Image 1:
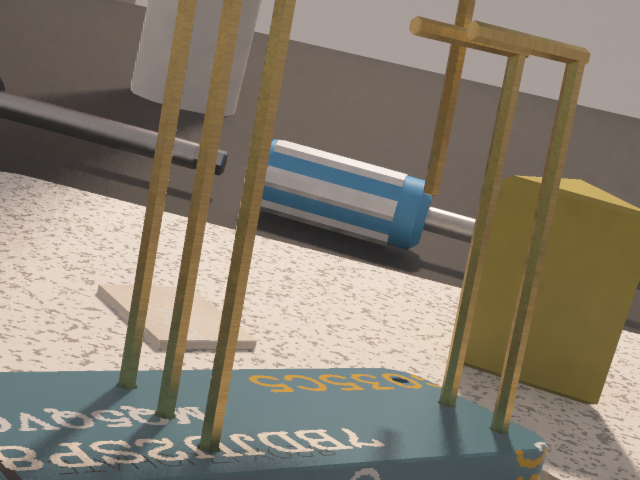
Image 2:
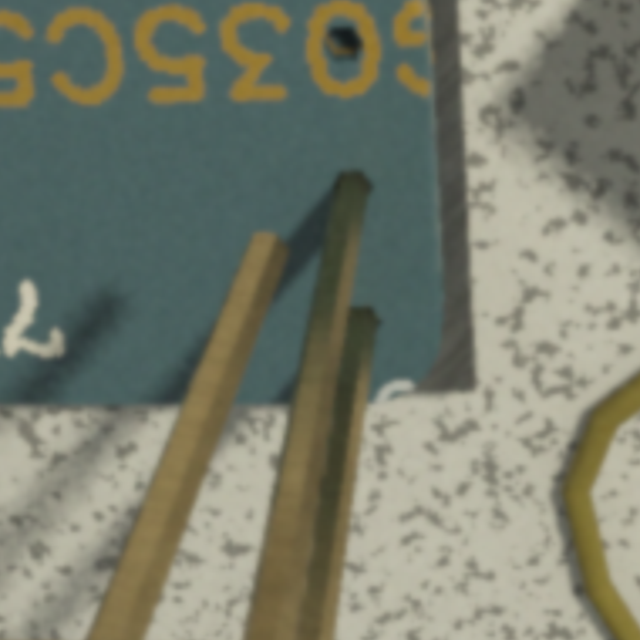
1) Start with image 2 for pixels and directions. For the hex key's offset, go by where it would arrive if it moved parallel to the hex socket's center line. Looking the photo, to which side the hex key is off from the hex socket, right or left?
Left

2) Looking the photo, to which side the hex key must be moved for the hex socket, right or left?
Right

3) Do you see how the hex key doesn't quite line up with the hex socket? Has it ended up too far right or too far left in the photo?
It's ended up too far left.

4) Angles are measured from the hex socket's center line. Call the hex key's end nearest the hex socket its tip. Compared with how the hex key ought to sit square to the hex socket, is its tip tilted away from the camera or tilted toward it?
Toward it

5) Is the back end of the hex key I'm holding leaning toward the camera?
No.

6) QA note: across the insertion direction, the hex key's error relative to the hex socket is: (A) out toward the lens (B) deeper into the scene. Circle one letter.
B

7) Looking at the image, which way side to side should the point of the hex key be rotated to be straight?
Left
